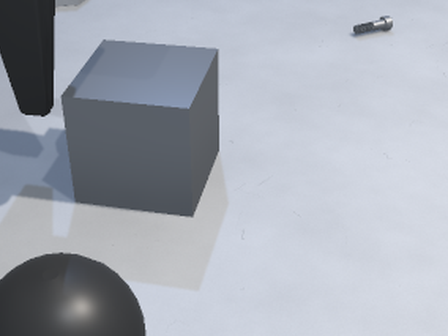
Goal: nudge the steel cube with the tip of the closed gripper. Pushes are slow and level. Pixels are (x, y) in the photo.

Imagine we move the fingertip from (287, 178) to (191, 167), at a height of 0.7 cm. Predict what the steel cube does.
It slides along with almost no turn.
